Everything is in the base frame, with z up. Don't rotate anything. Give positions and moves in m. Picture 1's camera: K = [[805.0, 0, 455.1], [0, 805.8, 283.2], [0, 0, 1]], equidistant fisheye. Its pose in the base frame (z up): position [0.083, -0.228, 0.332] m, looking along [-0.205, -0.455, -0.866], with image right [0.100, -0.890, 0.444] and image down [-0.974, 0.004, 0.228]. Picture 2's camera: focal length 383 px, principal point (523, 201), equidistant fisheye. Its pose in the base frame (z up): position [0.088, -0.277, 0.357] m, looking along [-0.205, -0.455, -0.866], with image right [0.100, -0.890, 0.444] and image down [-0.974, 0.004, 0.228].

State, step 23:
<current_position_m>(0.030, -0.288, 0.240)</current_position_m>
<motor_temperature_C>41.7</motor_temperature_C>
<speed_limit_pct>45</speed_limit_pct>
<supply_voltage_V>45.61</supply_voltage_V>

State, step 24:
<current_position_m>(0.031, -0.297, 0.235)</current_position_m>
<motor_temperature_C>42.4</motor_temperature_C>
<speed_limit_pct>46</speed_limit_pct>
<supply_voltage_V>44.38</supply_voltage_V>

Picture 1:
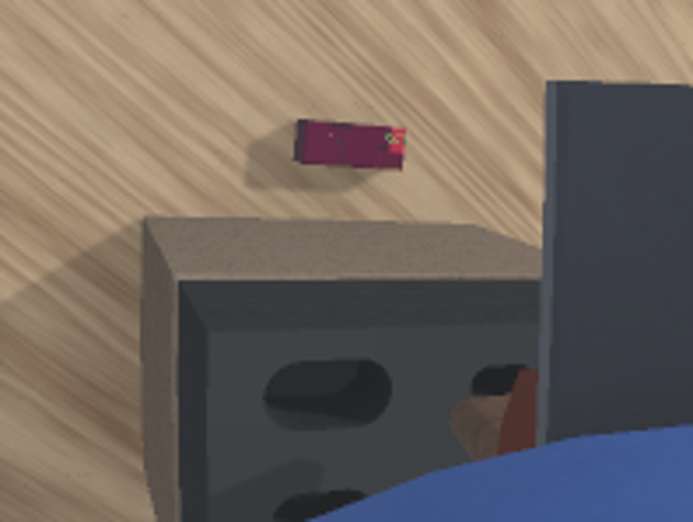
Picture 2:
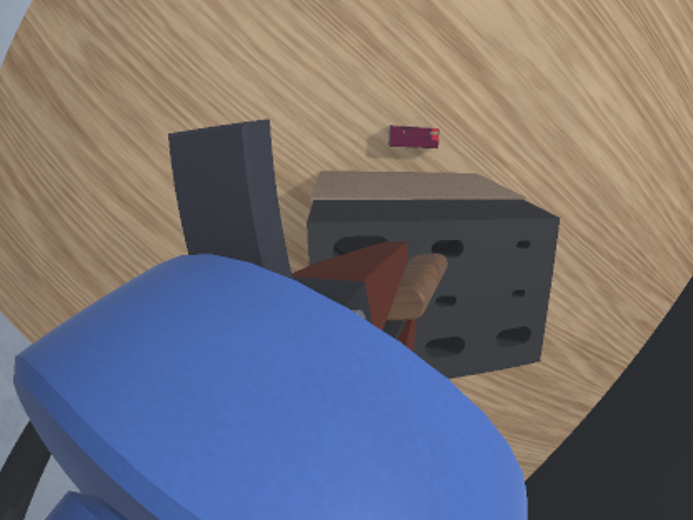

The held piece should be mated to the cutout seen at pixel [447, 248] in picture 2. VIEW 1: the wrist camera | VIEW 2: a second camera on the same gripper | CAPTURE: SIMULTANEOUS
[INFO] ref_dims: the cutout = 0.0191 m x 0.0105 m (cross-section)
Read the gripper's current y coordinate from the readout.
-0.297 m
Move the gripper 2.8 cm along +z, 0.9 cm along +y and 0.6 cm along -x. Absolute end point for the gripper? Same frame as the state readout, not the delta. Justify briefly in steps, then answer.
Now at (0.031, -0.297, 0.235)
Move by (-0.006, 0.009, 0.028)
x: 0.031 - 0.006 = 0.025
y: -0.297 + 0.009 = -0.288
z: 0.235 + 0.028 = 0.263
Answer: (0.025, -0.288, 0.263)
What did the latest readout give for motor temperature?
42.4 C
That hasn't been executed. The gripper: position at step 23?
(0.030, -0.288, 0.240)
